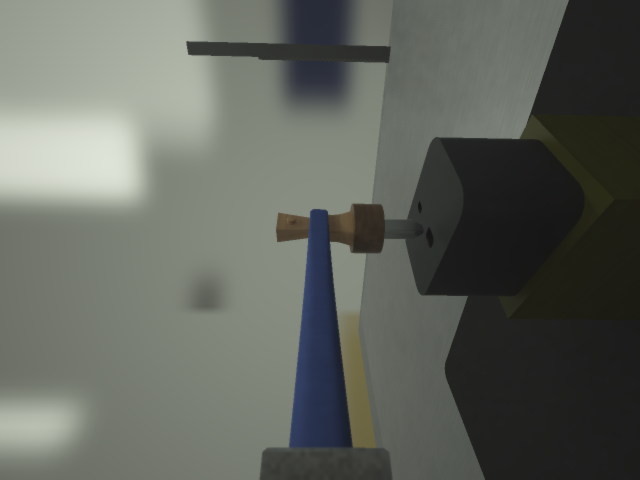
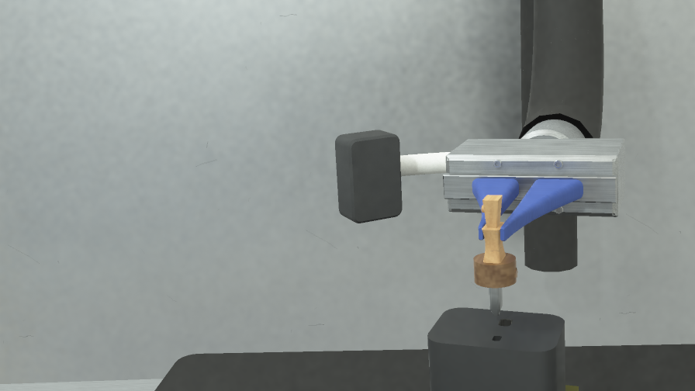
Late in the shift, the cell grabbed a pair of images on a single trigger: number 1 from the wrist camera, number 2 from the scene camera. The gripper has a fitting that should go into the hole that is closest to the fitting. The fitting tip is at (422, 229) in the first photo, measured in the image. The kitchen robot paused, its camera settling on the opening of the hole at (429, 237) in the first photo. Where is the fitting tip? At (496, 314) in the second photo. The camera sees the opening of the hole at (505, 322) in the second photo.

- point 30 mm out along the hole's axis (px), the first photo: (356, 236)
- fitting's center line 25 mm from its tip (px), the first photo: (360, 228)
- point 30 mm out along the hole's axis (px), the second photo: (503, 263)
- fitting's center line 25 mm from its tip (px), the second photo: (494, 265)
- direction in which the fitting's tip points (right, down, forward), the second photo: [0.07, 0.97, 0.23]
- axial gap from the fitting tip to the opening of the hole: 3.9 mm
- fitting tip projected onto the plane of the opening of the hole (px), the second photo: (496, 322)
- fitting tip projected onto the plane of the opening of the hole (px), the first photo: (431, 229)

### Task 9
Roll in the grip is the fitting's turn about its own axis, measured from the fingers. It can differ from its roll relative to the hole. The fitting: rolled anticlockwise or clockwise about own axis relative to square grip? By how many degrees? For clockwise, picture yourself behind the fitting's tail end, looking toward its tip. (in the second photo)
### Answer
0°

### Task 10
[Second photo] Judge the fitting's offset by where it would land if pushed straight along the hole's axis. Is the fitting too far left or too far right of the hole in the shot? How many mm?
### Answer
Left, 4.1 mm

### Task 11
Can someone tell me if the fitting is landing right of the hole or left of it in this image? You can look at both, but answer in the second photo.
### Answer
It's landing left of it.

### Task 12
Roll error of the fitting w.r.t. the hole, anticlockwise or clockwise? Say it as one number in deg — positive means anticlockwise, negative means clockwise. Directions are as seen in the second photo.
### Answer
0
